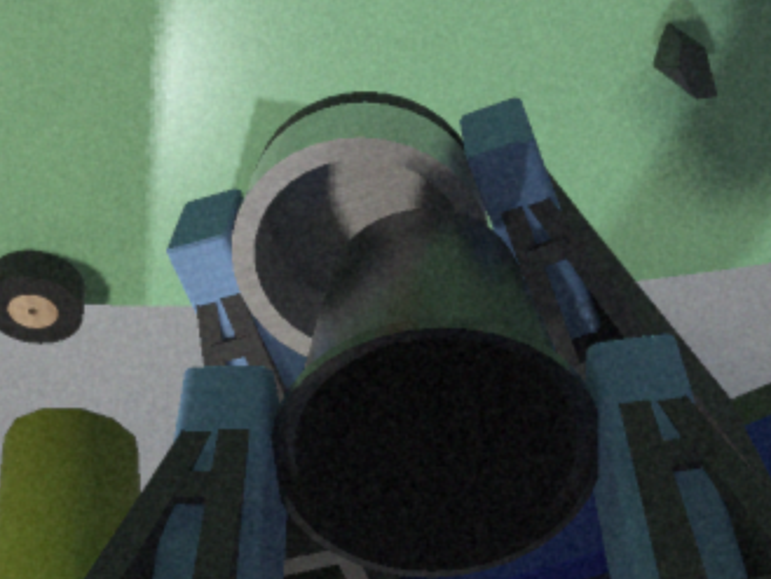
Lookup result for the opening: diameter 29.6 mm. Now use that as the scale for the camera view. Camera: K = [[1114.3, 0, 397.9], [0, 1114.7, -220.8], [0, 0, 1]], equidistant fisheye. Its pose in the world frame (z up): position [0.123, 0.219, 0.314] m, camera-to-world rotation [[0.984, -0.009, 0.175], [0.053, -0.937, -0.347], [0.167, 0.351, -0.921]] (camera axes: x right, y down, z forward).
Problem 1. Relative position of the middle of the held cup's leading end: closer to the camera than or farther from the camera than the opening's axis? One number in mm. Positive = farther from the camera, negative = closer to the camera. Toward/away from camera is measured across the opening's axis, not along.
4.3
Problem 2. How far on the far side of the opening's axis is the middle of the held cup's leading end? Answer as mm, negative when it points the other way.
4.3
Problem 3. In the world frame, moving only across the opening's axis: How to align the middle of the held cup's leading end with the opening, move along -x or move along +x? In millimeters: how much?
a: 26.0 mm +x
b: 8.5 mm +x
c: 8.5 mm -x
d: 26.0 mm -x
c
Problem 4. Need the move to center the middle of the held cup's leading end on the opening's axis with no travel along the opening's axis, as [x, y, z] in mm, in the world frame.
[-8.5, 3.7, -3.1]
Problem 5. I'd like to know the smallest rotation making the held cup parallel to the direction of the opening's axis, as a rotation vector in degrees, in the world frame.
[-3, -1, 0]
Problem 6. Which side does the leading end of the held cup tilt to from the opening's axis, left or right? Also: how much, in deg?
1 deg left
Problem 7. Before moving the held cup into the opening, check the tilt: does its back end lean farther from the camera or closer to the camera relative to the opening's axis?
farther
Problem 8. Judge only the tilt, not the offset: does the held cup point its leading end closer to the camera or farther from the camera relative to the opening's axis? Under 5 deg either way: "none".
none
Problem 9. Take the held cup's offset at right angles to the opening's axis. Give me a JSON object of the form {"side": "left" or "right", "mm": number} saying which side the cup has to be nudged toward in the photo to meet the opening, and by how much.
{"side": "left", "mm": 8.8}
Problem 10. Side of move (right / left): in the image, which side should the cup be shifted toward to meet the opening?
Left
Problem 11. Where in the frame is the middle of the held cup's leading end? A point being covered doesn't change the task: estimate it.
[425, 293]
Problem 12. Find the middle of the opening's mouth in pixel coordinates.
[361, 258]
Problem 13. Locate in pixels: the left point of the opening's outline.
[254, 253]
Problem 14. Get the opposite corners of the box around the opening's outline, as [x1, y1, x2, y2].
[254, 159, 469, 350]
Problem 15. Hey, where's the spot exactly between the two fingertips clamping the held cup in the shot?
[433, 405]
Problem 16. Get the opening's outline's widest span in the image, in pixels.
216
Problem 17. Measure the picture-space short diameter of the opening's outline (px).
189
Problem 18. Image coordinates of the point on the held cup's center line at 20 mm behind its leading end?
[430, 371]
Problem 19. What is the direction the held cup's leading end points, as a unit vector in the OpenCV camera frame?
[-0.01, -0.05, 1.00]
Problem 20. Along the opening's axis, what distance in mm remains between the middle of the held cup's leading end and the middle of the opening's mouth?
1.8 mm
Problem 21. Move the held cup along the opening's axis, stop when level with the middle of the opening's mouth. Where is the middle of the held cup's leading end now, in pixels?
[425, 287]
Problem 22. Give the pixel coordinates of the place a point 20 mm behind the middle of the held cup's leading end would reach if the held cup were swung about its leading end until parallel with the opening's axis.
[428, 364]
